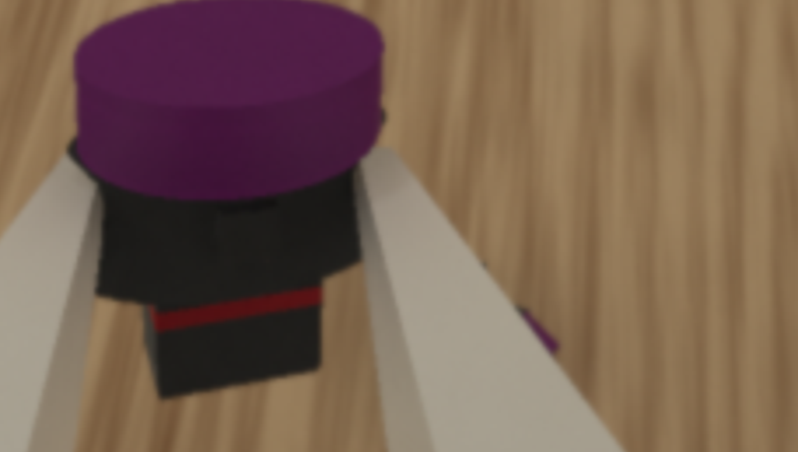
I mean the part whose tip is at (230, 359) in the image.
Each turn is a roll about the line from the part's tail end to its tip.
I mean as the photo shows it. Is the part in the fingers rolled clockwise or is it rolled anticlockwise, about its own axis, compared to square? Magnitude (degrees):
Anticlockwise, 14 degrees

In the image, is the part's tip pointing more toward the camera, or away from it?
Away

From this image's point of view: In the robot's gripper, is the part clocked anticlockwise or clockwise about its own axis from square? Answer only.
Anticlockwise

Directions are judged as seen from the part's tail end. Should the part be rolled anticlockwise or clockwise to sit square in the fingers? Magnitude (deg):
Clockwise, 14 degrees
